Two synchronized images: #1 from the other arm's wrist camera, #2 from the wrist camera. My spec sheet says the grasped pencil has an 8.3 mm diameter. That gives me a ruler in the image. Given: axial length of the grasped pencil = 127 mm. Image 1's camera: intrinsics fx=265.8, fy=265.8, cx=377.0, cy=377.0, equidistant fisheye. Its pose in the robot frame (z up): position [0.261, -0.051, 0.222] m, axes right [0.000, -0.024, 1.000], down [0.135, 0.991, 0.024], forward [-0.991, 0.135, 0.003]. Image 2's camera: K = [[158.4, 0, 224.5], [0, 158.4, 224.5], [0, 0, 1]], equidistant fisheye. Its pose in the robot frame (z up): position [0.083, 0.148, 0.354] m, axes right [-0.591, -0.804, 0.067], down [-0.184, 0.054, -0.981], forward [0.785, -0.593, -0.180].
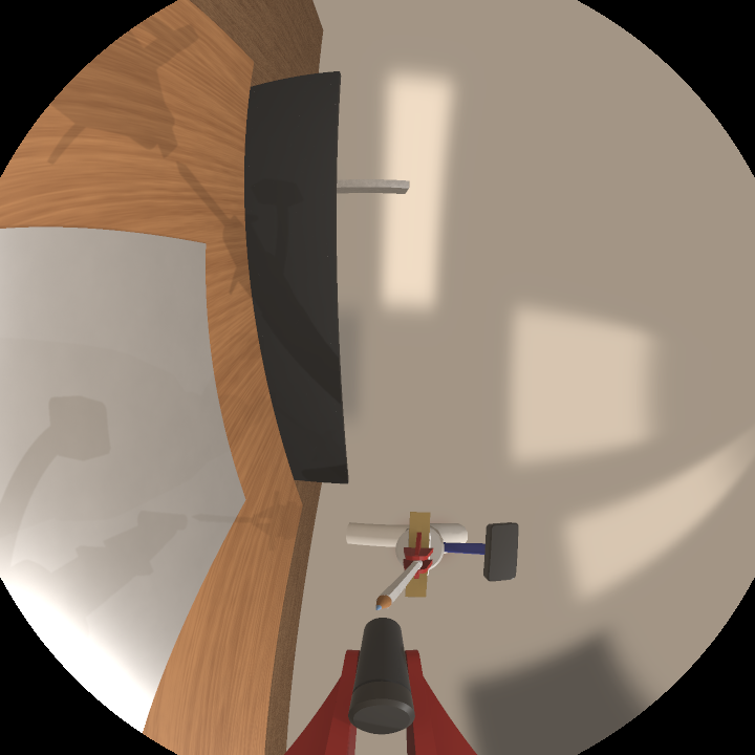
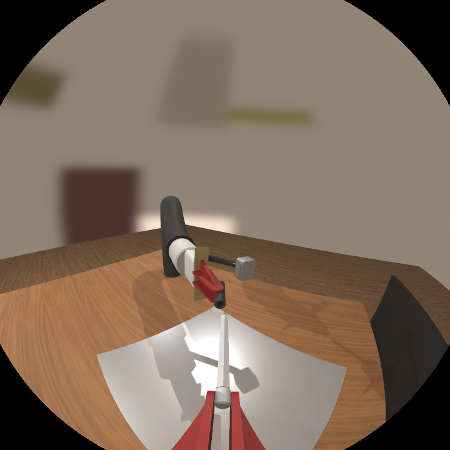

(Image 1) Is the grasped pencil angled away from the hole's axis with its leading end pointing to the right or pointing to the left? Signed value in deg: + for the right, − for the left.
-15

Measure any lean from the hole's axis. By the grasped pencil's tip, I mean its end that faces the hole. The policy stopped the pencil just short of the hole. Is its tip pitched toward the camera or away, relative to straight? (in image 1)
Its tip is pitched toward the camera.

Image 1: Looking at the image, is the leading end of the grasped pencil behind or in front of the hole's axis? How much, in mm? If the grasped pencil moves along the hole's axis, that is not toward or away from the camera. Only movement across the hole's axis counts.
In front, 5.7 mm

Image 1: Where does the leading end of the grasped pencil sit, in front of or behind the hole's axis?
In front

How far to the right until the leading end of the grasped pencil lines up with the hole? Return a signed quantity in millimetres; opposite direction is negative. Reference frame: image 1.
2.6

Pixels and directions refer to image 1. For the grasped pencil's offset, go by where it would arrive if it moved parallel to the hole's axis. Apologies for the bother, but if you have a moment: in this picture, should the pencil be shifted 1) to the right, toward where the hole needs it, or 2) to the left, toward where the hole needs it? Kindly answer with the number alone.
1
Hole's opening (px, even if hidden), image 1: (382, 631)
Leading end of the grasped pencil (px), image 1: (376, 609)
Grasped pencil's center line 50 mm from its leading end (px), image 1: (400, 583)
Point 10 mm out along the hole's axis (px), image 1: (382, 622)
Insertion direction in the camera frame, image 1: [-0.02, -0.46, -0.89]
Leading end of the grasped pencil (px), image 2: (224, 312)
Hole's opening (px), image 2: (219, 304)
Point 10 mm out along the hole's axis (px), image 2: (219, 309)
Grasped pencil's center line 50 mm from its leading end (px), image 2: (224, 334)
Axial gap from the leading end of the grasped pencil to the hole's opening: 11.7 mm
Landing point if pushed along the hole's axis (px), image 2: (224, 306)
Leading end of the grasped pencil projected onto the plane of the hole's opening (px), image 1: (375, 619)

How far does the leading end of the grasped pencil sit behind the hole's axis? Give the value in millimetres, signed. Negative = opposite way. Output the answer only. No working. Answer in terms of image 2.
3.0

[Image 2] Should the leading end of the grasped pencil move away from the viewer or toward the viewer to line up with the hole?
Toward
